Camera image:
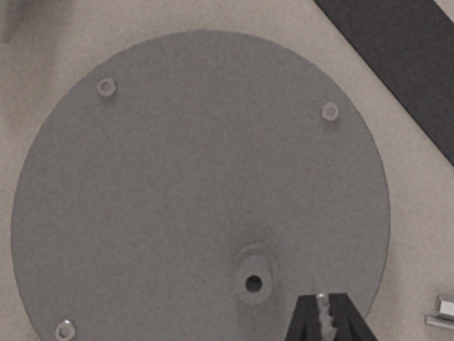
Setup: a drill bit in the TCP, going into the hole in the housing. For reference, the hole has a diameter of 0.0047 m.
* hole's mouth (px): (253, 284)
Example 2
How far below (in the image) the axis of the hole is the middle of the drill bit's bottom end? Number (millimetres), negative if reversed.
-1.5
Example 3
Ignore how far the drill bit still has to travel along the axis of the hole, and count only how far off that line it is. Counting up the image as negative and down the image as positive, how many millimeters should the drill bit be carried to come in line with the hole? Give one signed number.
+1.5 mm
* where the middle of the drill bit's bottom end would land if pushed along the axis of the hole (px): (316, 277)
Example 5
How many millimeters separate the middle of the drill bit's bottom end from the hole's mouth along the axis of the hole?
Unclear when looking along the axis: about 0 to 10 mm. A side view would settle it.
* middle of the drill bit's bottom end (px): (317, 281)
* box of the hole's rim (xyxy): [245, 275, 262, 293]
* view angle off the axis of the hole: 12°
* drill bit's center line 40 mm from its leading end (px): (327, 323)
